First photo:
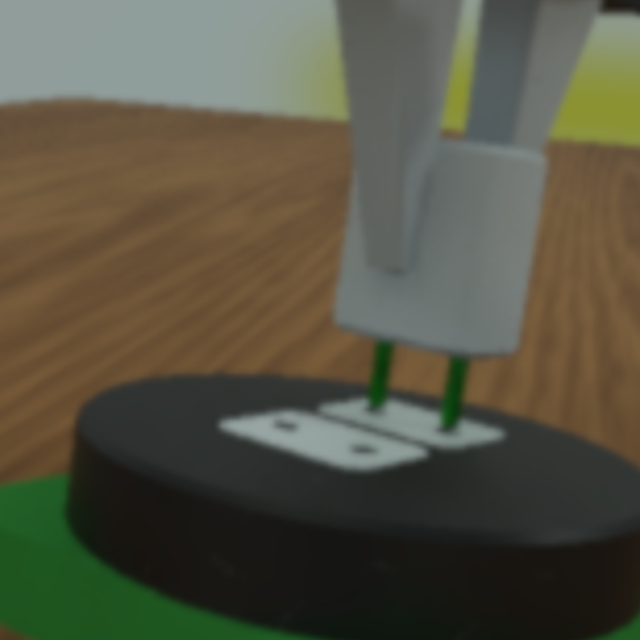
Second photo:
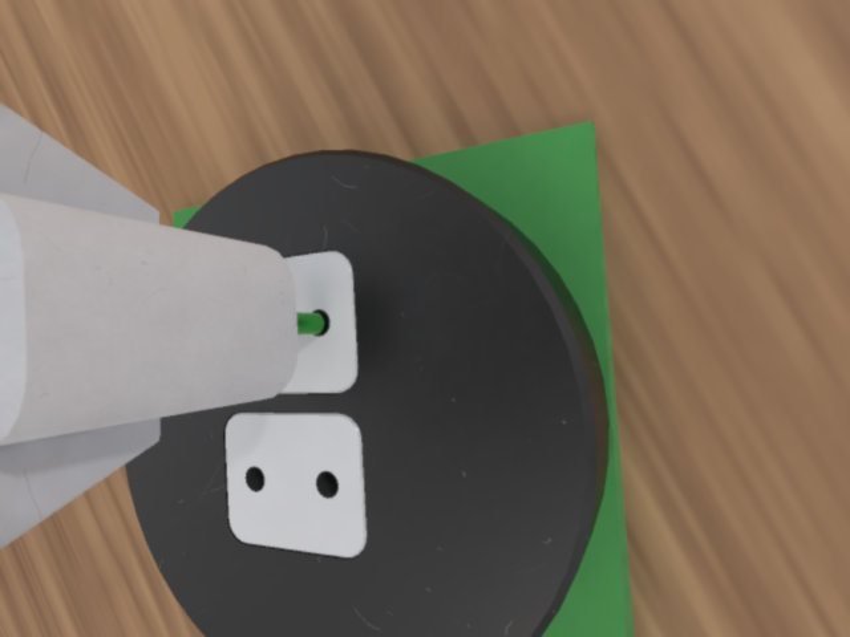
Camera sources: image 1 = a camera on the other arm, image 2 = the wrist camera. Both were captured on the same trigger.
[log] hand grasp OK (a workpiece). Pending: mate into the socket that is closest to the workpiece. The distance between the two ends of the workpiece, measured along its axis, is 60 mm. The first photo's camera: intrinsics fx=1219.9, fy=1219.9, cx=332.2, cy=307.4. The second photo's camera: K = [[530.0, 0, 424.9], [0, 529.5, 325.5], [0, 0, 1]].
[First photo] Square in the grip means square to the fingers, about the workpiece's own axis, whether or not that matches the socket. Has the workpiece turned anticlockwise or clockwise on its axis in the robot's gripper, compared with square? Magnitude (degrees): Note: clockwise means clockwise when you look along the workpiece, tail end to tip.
4° anticlockwise
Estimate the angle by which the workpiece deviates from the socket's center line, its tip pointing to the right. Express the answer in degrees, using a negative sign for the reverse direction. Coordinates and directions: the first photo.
0
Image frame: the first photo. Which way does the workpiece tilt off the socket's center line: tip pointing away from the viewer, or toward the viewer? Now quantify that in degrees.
0°
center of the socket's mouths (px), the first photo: (410, 420)
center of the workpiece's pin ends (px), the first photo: (411, 416)
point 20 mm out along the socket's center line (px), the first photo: (424, 331)
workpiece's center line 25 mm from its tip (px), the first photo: (428, 304)
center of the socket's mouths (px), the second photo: (282, 325)
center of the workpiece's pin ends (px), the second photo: (279, 326)
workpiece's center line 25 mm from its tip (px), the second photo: (179, 326)
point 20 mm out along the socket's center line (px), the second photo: (207, 325)
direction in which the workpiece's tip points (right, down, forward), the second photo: [0.42, 0.00, 0.91]
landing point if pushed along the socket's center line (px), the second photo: (282, 326)
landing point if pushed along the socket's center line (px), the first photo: (410, 421)
